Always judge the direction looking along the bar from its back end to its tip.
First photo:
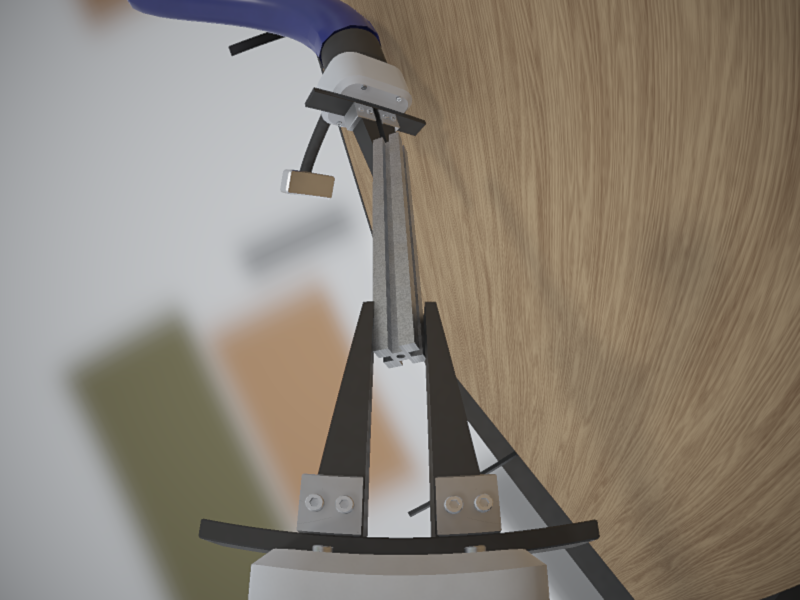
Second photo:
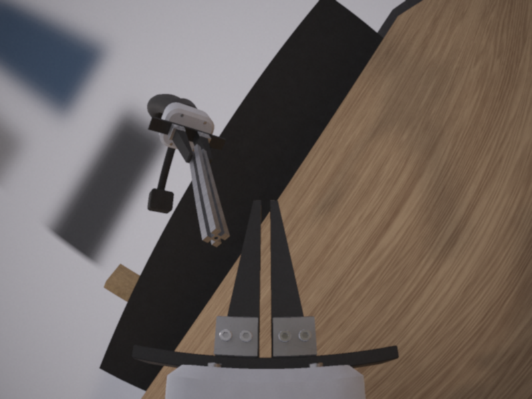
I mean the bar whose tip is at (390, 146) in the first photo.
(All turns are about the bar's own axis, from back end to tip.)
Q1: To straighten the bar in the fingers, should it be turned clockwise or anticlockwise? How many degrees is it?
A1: 20 degrees clockwise

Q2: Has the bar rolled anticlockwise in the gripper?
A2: yes

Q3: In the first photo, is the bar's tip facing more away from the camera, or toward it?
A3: away
